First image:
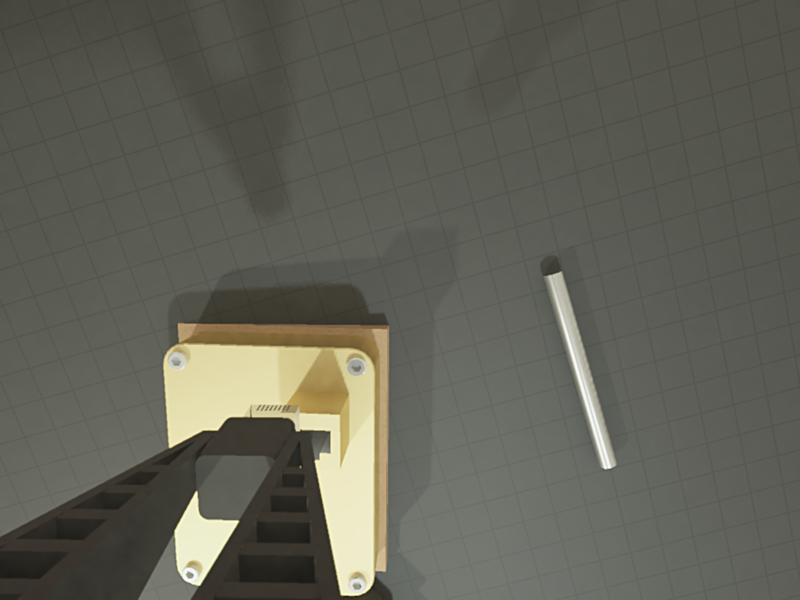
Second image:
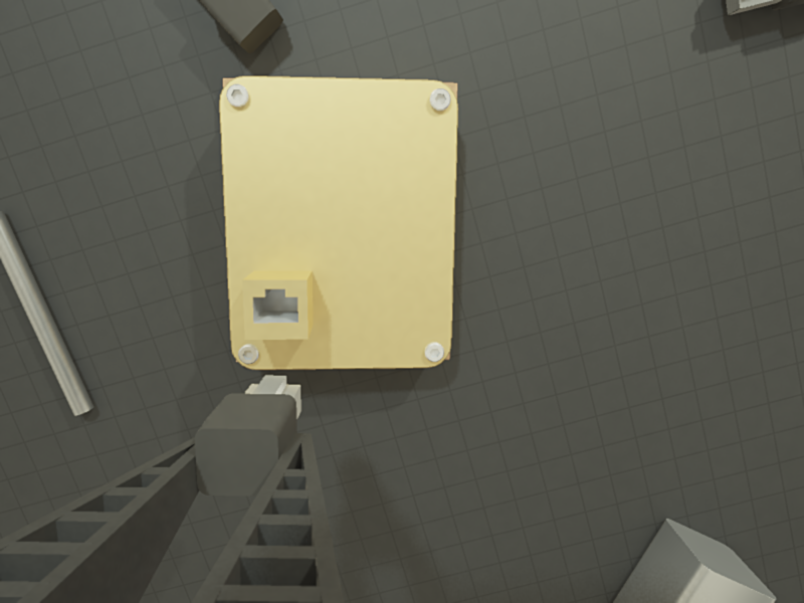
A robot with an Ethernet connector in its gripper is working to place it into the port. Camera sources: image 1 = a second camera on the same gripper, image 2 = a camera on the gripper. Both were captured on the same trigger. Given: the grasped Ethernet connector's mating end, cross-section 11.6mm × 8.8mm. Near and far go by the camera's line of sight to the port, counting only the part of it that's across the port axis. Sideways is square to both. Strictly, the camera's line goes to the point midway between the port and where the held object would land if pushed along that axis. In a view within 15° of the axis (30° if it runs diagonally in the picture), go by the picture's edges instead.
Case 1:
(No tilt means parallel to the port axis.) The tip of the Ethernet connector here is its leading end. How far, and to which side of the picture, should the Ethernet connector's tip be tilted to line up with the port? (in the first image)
3.7° to the right

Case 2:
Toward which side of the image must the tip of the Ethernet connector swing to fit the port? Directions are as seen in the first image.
Right

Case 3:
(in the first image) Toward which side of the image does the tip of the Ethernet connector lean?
Left

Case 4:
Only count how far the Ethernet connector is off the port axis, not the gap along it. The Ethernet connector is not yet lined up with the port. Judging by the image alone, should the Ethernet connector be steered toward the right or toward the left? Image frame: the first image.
Toward the right

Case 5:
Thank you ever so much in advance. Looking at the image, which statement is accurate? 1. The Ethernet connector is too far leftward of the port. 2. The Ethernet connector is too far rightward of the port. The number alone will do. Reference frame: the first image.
1

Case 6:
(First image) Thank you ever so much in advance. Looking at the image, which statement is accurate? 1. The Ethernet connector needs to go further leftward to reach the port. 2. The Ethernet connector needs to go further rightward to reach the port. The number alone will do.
2

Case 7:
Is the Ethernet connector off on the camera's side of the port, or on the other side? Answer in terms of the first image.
the camera's side

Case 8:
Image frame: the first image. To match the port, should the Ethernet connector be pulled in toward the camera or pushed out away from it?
Pushed out

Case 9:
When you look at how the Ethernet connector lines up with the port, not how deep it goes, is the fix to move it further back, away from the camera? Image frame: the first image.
Yes
